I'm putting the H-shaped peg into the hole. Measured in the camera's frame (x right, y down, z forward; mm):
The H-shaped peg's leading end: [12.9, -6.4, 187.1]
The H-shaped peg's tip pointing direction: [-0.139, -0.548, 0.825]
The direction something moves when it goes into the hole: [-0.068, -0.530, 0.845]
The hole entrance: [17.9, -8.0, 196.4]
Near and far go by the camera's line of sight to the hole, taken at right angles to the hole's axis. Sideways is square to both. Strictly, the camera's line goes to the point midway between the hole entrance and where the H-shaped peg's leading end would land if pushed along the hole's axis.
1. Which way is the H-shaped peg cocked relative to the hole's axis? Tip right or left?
Left

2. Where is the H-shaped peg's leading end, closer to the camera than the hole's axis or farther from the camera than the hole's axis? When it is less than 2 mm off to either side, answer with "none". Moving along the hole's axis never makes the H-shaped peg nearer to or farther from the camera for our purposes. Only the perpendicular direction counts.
Closer

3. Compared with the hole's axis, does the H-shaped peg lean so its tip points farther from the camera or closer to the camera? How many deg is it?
Closer, 3°

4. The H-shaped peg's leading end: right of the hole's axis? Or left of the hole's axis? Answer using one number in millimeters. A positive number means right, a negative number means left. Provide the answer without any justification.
-4
